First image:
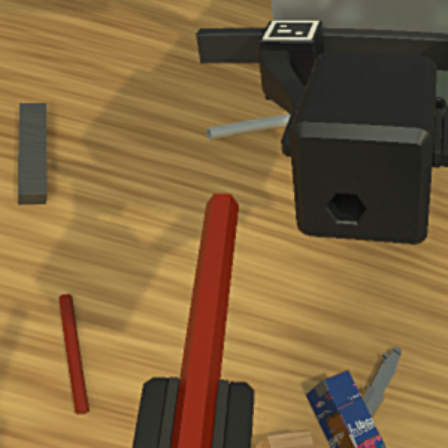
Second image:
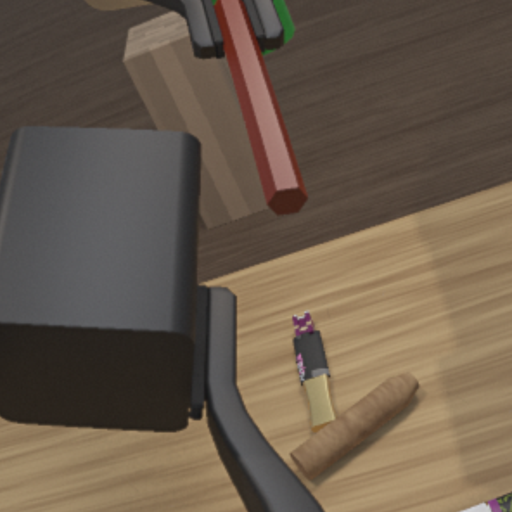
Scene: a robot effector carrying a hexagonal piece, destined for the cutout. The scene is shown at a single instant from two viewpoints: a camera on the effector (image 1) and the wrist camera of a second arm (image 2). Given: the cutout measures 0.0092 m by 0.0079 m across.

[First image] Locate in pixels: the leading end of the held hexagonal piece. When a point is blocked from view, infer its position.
(222, 204)
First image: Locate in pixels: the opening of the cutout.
(346, 208)
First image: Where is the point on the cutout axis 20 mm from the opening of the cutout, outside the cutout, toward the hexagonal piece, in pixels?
(334, 264)
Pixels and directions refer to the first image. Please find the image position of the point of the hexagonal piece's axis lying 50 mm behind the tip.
(200, 376)
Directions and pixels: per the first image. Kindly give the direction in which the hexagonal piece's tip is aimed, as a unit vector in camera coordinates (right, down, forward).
[0.06, -0.80, 0.60]
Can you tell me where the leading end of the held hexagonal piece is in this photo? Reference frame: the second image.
(287, 201)
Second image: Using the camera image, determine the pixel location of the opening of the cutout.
(128, 203)
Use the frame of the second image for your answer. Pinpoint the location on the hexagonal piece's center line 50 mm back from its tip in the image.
(241, 47)
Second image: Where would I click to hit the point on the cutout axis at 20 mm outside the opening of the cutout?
(136, 126)
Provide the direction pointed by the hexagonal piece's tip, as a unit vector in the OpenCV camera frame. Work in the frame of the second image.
[0.11, 0.78, -0.62]
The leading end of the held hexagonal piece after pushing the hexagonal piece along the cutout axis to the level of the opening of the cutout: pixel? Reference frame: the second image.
(288, 209)
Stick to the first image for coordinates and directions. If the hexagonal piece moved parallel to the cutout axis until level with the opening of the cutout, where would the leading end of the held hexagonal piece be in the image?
(224, 199)
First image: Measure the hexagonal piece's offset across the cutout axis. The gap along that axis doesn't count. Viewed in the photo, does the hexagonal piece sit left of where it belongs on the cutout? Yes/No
Yes
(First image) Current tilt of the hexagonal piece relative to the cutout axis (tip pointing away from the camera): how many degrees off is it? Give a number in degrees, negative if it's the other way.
-2
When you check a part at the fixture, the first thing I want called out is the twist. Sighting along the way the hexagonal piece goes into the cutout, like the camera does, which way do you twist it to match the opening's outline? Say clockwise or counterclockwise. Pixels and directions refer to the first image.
counterclockwise
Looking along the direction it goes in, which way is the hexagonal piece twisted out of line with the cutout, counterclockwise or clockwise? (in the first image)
It's twisted 7° clockwise out of line.
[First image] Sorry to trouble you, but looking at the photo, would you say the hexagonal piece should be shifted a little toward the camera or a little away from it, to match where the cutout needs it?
toward
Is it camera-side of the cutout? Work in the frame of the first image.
No.
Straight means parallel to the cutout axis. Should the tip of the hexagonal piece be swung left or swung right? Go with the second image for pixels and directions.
It should be swung left.
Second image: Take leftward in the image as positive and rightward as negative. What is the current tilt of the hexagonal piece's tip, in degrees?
-9°
